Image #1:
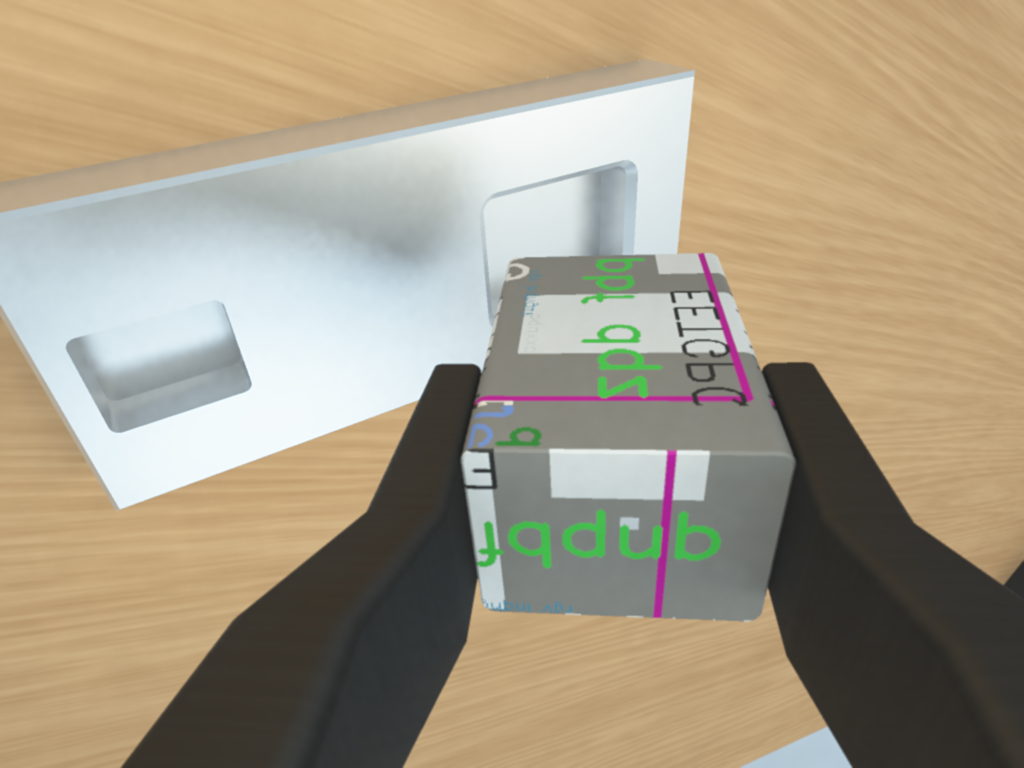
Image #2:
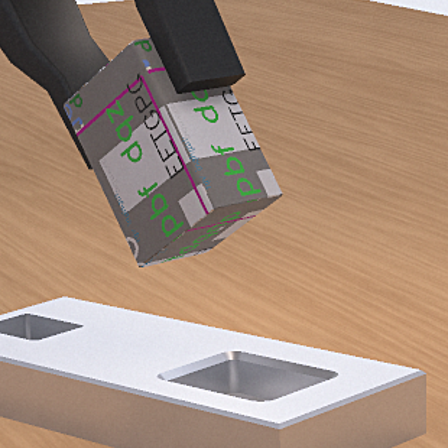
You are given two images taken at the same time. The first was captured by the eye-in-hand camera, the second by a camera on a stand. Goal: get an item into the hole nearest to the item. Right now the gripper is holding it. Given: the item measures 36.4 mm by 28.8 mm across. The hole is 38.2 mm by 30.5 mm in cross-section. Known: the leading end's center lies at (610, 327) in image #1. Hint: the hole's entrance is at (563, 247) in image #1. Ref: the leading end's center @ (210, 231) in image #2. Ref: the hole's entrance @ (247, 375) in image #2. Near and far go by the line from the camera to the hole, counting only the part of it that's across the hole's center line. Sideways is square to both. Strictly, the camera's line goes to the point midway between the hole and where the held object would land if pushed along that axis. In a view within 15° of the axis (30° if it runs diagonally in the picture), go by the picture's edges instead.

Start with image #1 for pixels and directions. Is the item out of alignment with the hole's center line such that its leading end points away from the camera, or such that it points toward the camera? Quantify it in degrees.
away, 28°
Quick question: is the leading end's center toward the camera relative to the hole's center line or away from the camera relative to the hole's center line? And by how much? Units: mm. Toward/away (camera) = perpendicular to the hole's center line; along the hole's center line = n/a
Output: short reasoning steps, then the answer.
Image #1: leading end at (610, 327), hole at (563, 247)
Image #2: leading end at (210, 231), hole at (247, 375)
Let g be the gap along the axis, d the offset away from image #1's camera, and s the offset downward in image #1
s ≈ 8.0 mm
In image #1 it looks 15.1 mm out along the axis: 0.64 g + 0.76 d - 0.03 s = 15.1
In image #2 it looks 40.3 mm out along the axis: 0.96 g - 0.28 d - 0.02 s = 40.3
Solving: g = 38.6 mm, d = -12.3 mm
Answer: toward, 12.3 mm
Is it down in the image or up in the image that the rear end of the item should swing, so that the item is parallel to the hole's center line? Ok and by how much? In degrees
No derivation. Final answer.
up, 21°
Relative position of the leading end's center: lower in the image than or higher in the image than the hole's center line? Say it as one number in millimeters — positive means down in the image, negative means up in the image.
8.0
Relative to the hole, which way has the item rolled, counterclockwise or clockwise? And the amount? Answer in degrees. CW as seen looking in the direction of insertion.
0°
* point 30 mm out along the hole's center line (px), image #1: (643, 298)
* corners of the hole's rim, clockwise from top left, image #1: (486, 204), (631, 166), (626, 283), (497, 326)
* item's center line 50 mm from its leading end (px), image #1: (620, 528)
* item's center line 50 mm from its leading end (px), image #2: (136, 75)
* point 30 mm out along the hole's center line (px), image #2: (244, 270)
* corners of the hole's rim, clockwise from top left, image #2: (159, 376), (232, 351), (335, 374), (262, 400)
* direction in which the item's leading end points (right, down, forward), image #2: [0.41, 0.90, -0.16]
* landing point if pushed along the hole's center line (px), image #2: (214, 364)
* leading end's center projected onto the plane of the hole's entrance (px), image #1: (509, 253)
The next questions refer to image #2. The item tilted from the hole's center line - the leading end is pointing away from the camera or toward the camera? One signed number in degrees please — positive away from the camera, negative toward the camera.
-26
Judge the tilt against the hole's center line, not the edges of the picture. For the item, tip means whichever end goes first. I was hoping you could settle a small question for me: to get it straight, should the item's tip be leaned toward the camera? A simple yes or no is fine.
No
